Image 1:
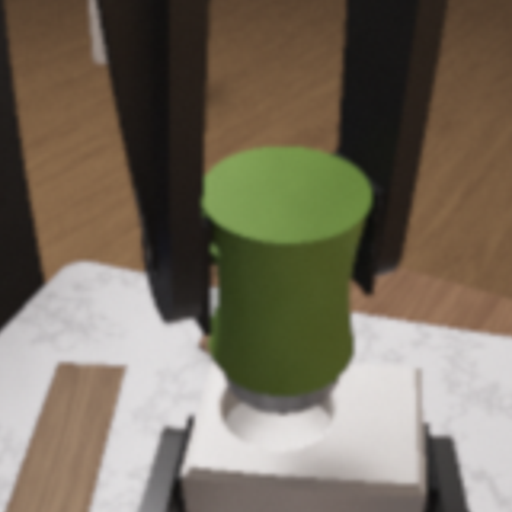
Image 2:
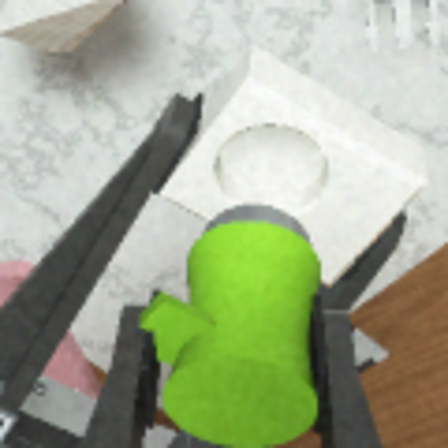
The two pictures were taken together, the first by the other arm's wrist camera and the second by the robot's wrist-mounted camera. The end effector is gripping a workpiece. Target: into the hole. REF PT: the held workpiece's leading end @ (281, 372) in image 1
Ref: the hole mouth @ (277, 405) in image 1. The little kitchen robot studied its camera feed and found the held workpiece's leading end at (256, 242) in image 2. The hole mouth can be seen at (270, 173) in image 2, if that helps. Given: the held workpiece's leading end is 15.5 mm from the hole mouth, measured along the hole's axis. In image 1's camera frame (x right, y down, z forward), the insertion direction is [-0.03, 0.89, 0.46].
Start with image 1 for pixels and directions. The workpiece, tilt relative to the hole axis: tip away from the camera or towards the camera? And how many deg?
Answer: away, 4 deg
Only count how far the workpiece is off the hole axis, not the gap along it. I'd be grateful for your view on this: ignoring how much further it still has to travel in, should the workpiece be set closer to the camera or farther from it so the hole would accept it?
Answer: farther
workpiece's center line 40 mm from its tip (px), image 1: (285, 194)
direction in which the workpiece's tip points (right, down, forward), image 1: [-0.05, 0.85, 0.52]
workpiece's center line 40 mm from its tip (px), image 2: (239, 401)
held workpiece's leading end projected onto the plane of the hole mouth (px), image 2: (260, 196)
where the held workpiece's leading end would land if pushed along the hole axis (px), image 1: (281, 428)
